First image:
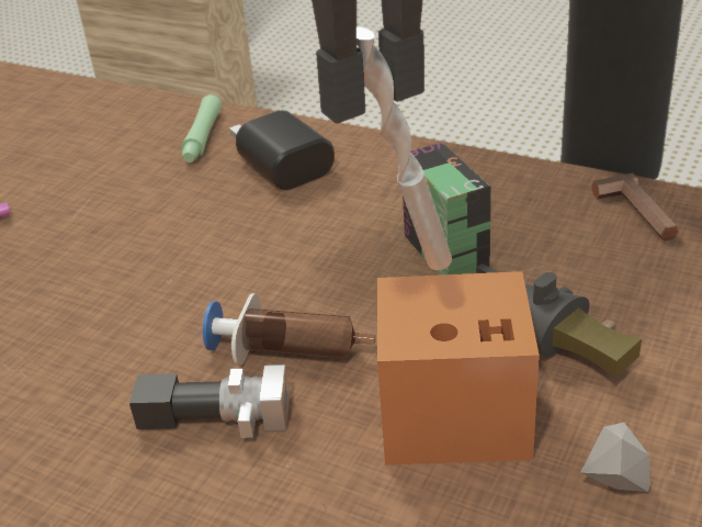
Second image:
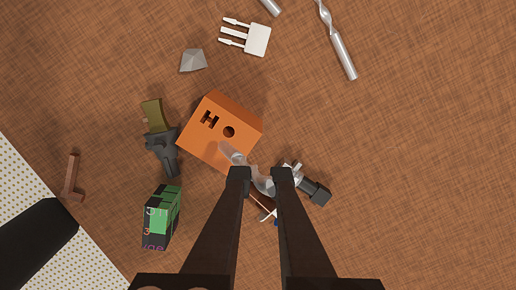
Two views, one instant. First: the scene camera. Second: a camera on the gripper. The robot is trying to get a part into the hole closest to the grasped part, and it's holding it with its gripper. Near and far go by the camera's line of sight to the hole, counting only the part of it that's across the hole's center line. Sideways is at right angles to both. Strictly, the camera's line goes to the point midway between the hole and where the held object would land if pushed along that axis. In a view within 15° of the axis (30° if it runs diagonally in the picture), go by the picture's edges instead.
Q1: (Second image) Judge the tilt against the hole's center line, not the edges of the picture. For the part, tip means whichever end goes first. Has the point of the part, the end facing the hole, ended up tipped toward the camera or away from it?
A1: Away from it
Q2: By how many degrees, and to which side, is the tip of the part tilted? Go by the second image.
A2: 14.2° to the left
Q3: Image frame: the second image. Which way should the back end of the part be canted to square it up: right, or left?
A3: It should be canted left.
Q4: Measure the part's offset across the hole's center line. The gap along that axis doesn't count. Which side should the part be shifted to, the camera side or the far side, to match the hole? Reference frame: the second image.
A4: The camera side, 2.8 mm.
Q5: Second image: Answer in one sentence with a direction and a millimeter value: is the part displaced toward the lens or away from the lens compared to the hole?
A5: It is displaced 2.8 mm away from the lens.
